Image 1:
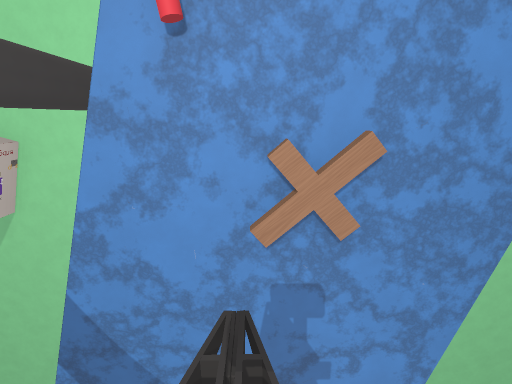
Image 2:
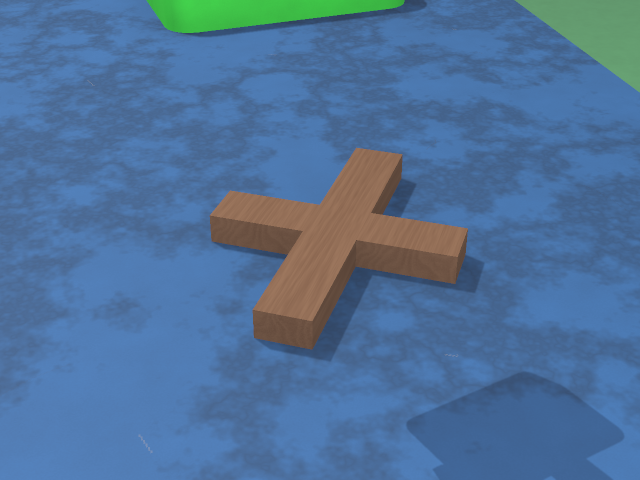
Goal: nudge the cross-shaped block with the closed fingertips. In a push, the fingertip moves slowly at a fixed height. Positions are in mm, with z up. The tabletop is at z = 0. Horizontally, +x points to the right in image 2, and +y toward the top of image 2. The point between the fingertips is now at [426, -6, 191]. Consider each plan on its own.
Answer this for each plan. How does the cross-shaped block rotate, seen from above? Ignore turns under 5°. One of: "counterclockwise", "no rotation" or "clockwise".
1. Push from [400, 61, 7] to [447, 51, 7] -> no rotation
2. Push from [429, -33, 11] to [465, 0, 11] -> counterclockwise
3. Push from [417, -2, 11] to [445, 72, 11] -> clockwise
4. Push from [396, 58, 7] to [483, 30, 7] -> counterclockwise
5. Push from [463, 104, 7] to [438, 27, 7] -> counterclockwise
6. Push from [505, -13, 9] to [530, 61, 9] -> counterclockwise
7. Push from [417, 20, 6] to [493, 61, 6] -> clockwise
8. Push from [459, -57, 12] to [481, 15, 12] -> no rotation
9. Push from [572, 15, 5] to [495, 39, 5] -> no rotation
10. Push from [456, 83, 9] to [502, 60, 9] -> clockwise
